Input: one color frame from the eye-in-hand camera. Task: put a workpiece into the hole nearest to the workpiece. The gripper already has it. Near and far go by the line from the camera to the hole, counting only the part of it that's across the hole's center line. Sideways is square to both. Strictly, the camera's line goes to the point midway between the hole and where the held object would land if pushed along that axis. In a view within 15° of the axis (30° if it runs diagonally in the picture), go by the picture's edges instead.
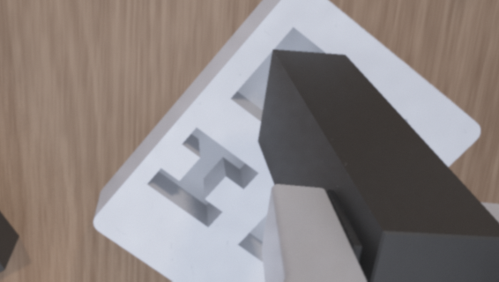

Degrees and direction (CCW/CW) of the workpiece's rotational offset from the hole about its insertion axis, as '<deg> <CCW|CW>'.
32.8 CCW

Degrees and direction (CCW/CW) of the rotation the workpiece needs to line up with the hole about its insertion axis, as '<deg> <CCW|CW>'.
32.8 CW

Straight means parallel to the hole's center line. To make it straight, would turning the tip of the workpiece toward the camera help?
No

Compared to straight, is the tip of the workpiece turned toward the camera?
Yes

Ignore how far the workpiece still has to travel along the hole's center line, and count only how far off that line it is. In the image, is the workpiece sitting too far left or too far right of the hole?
Right

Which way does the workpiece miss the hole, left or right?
right

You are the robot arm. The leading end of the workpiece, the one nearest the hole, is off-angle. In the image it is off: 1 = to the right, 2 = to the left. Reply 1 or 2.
2

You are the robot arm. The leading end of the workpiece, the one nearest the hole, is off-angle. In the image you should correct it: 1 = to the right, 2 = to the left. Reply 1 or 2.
1

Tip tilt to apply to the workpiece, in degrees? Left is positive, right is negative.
-1.8°

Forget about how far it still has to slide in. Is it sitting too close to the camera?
Yes
